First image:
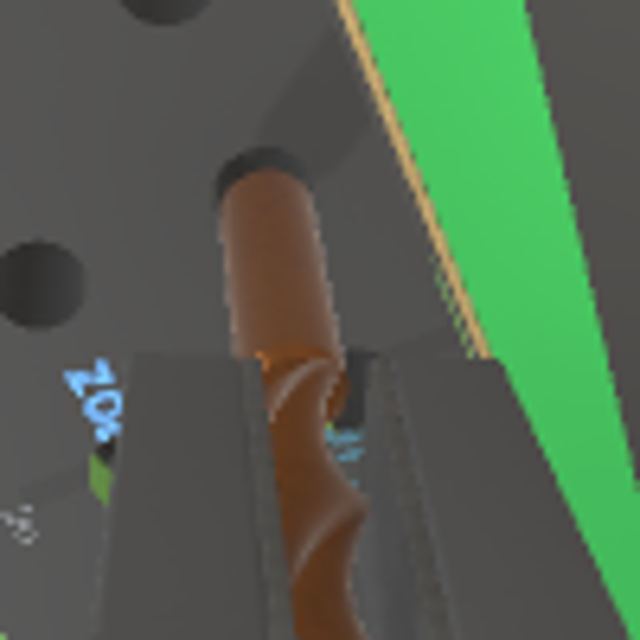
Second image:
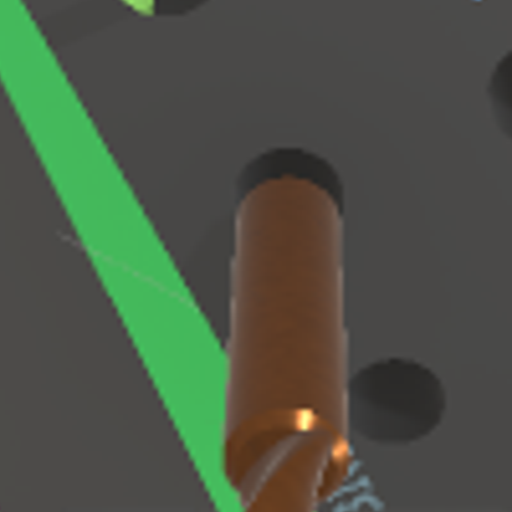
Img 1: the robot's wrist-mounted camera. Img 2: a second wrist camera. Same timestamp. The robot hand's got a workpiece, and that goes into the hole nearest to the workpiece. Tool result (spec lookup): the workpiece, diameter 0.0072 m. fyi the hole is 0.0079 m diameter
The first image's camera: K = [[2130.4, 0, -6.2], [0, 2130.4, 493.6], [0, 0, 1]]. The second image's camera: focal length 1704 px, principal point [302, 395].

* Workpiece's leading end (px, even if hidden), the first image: [265, 209]
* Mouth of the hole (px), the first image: [263, 194]
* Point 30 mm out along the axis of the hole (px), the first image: [291, 382]
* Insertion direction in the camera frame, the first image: [0.04, -0.53, 0.85]
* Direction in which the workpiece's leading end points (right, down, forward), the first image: [0.04, -0.53, 0.85]
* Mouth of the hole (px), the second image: [288, 198]
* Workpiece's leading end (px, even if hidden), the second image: [288, 218]
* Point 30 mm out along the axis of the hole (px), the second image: [286, 447]
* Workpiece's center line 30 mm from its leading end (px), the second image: [285, 479]
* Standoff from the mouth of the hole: 2.9 mm
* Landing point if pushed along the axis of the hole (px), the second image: [288, 199]
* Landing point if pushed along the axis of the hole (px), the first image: [263, 193]
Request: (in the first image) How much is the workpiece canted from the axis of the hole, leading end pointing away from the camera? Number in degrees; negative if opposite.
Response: 0
